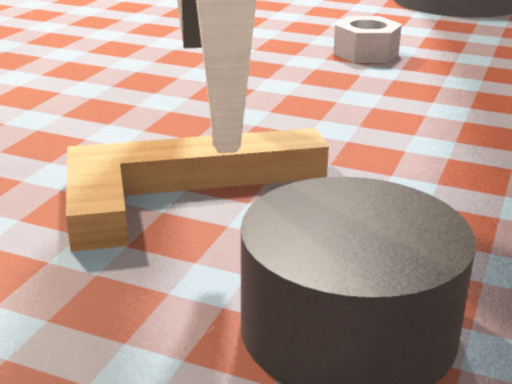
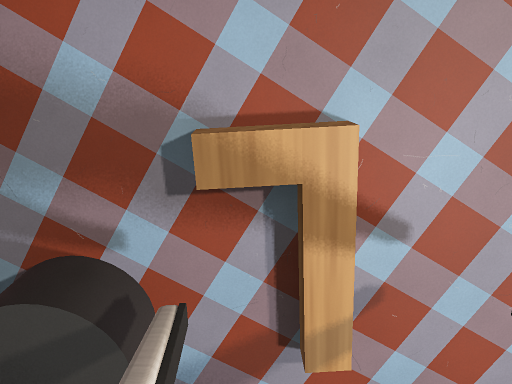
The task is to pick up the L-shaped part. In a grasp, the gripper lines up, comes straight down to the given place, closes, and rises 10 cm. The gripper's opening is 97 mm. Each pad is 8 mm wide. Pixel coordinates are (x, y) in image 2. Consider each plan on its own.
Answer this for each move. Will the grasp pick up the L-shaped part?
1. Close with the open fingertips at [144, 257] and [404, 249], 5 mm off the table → Yes.
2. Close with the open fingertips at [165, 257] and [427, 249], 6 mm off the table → Yes.
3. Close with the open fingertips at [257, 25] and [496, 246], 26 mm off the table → No.
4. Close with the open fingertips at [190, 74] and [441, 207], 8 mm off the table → No.
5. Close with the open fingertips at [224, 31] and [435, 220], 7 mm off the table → No.
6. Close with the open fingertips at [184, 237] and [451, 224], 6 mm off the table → Yes.
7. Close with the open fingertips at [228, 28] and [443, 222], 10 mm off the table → No.
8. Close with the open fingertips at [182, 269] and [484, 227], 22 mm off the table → No.
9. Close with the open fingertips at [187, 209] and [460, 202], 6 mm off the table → Yes.
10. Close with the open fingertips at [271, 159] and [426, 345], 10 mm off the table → No.
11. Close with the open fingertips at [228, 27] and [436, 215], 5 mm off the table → No.
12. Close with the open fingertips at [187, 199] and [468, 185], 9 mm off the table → Yes.
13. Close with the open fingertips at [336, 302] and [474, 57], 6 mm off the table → No.
